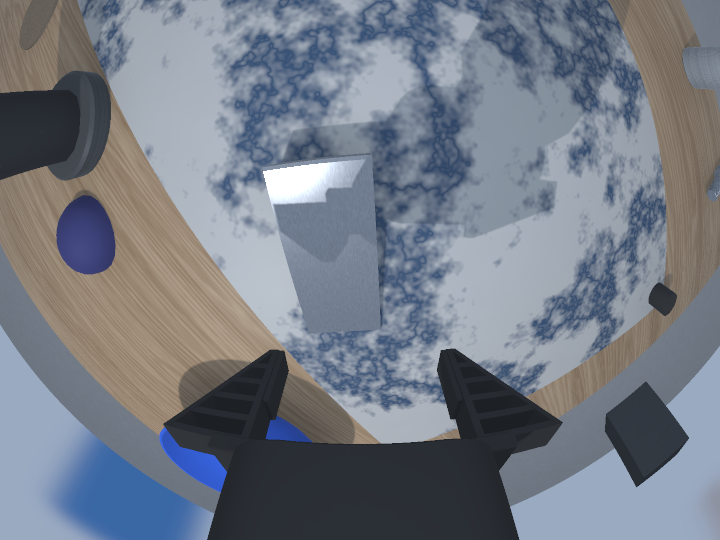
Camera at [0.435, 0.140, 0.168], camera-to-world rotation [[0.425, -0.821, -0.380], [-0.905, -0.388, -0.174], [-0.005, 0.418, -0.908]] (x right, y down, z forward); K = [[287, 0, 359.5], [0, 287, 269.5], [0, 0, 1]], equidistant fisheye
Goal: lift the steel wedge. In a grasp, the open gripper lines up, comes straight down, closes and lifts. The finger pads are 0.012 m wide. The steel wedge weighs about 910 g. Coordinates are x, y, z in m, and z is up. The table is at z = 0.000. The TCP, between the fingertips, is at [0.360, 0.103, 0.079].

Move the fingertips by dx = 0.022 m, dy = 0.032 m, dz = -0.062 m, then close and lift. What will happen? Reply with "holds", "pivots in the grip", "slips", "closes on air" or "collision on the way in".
holds
